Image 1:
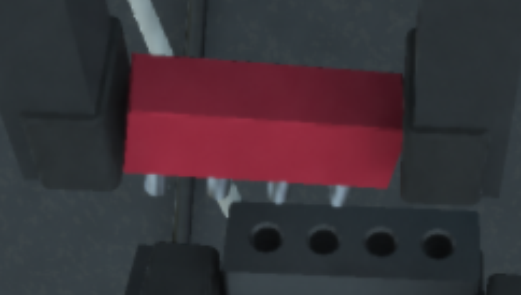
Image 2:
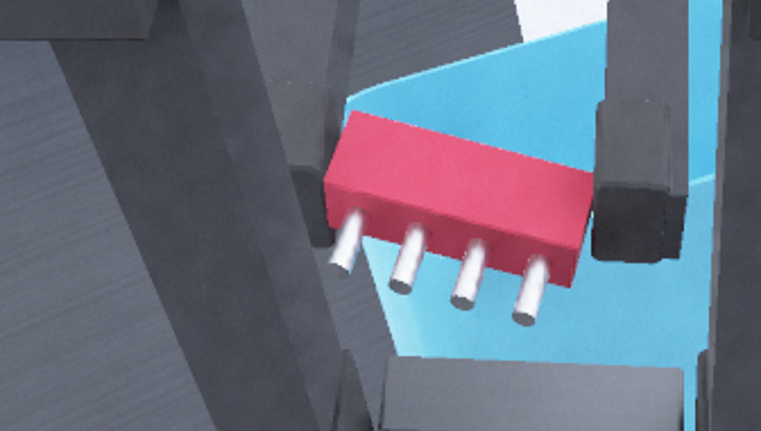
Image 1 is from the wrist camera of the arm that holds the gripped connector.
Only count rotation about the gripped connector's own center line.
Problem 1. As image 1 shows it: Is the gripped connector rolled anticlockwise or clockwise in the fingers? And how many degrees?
6 deg anticlockwise
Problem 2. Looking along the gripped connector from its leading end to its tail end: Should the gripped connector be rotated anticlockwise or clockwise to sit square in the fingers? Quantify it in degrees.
6 deg anticlockwise
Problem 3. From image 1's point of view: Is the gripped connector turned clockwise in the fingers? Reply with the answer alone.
no
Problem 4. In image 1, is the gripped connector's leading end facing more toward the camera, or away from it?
away
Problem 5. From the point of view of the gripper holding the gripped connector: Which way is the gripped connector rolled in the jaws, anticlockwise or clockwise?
anticlockwise
